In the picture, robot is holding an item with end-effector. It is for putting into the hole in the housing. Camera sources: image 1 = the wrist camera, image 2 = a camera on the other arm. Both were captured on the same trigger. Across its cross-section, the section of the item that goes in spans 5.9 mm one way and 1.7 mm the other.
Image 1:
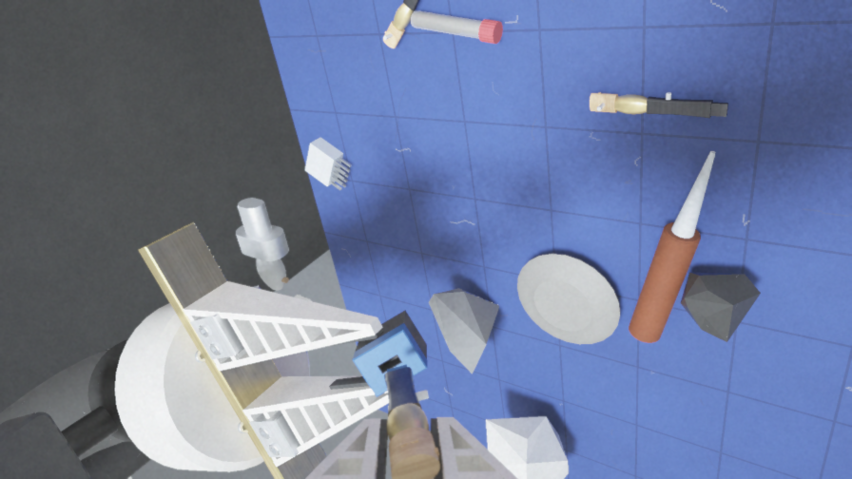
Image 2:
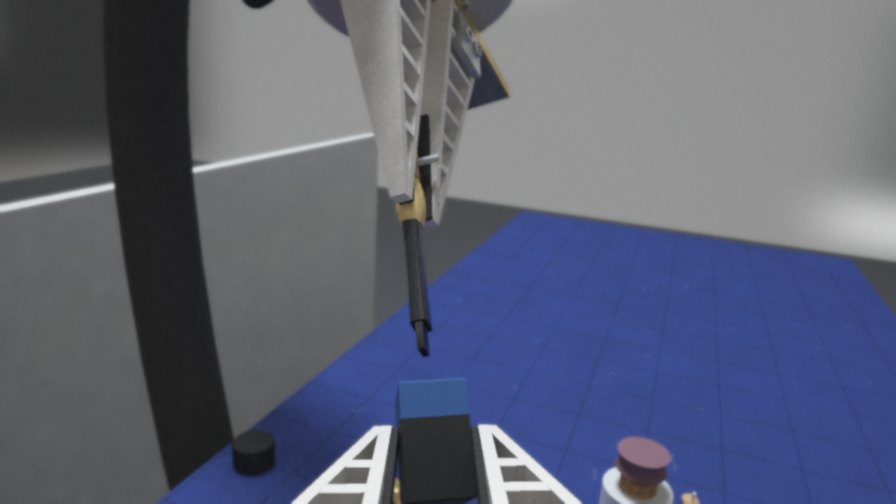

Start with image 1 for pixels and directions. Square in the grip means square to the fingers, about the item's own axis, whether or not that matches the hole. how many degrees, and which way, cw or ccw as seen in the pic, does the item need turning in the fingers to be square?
14° cw

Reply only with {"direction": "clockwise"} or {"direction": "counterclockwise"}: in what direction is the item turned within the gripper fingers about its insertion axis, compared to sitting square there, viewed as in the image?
{"direction": "counterclockwise"}

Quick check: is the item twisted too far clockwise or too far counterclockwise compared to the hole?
clockwise

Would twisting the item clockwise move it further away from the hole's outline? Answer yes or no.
Yes

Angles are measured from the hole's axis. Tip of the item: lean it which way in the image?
Right

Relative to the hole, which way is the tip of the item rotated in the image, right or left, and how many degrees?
Left, 5 degrees

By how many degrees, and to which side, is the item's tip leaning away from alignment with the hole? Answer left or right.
5 degrees, left

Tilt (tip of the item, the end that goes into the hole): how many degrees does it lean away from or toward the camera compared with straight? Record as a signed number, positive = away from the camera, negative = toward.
4°

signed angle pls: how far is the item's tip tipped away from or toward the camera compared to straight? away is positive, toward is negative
+4°

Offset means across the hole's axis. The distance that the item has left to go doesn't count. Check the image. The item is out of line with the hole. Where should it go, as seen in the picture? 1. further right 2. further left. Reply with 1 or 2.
2

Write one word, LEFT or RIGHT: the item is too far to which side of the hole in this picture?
RIGHT

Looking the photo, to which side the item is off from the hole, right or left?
Right

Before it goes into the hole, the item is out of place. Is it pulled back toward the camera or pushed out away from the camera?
Pulled back
